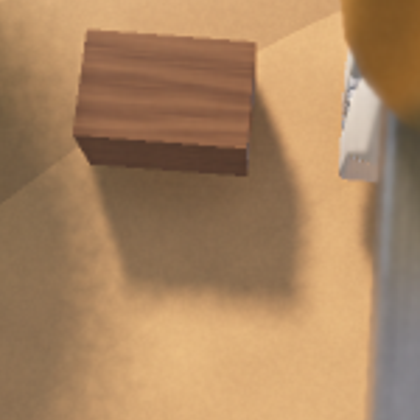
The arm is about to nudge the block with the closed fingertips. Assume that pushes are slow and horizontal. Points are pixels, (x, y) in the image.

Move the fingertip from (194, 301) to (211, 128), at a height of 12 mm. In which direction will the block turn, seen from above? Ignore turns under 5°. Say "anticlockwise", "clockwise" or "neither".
anticlockwise
